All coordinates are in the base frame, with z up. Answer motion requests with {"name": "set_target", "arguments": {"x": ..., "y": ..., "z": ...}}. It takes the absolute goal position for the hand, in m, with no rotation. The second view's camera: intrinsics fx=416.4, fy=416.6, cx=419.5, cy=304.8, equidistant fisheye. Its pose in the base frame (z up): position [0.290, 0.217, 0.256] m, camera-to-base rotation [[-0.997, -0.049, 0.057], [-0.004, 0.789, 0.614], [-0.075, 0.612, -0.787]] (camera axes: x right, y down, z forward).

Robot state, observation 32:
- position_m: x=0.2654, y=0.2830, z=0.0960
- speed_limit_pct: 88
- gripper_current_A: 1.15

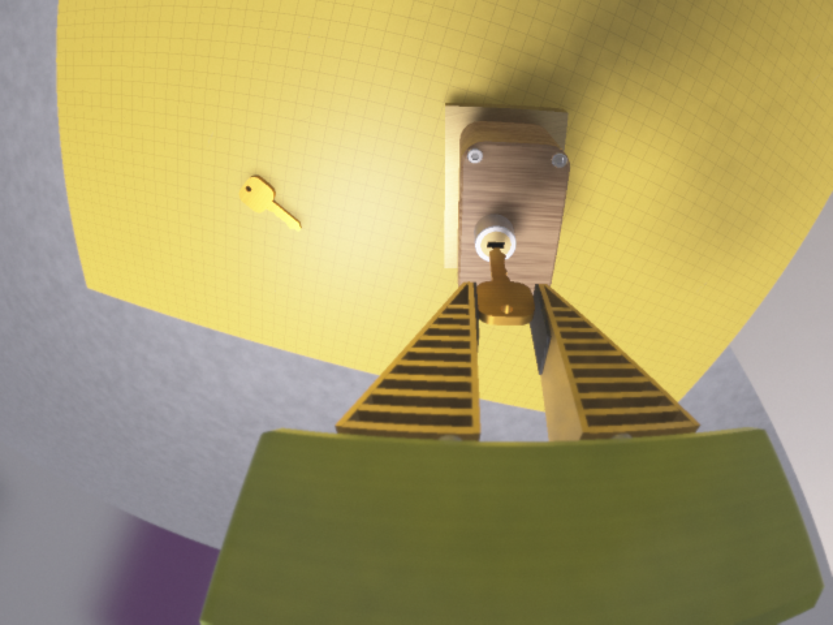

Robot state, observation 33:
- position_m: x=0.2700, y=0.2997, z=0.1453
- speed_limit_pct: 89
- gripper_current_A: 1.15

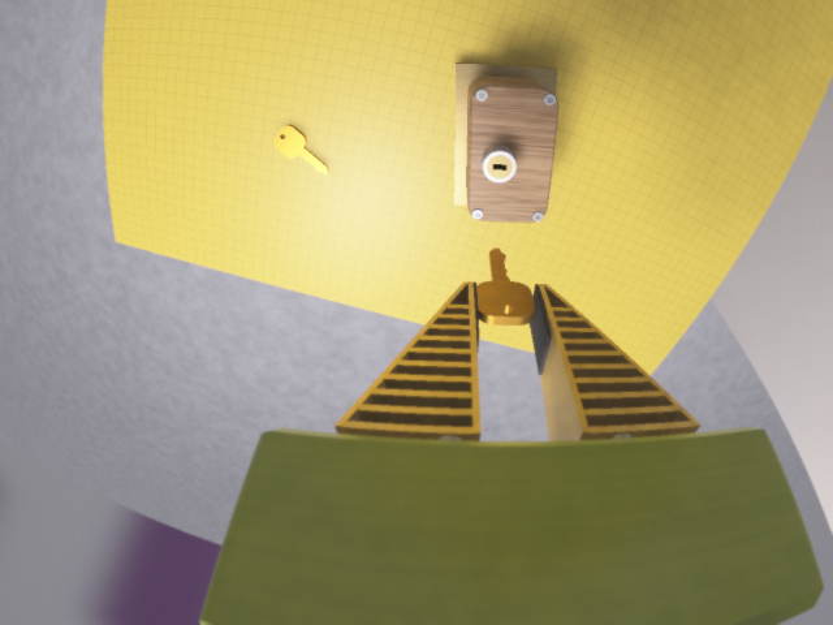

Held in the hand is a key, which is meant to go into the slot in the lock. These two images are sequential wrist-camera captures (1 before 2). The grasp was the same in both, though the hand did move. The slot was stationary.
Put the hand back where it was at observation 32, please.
{"name": "set_target", "arguments": {"x": 0.2654, "y": 0.2830, "z": 0.0960}}

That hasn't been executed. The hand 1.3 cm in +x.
{"name": "set_target", "arguments": {"x": 0.2830, "y": 0.2997, "z": 0.1453}}
